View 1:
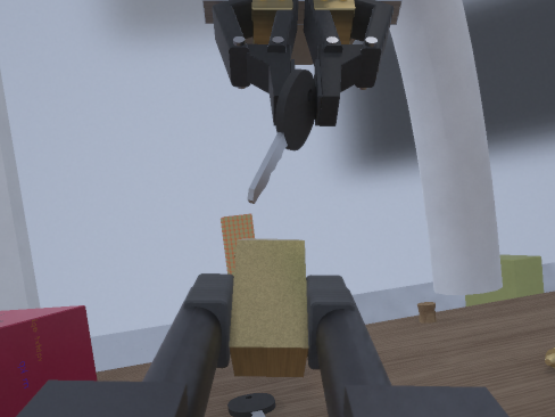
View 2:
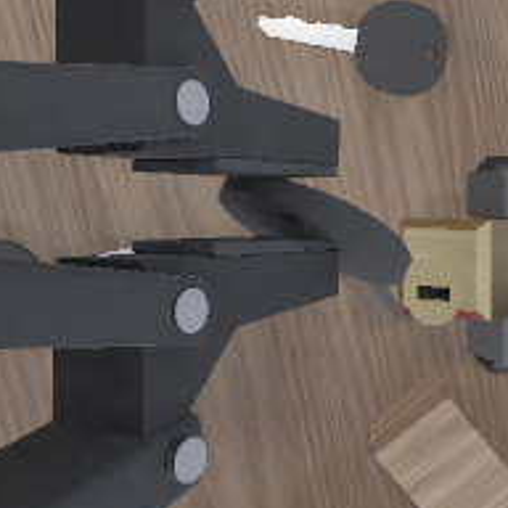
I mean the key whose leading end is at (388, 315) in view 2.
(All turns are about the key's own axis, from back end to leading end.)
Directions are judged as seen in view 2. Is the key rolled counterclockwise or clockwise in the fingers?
clockwise

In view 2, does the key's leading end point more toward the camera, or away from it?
away

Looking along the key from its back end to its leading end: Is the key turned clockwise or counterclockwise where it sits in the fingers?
clockwise

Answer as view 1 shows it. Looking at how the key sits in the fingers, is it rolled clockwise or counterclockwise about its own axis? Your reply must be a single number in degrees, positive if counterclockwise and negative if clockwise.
17
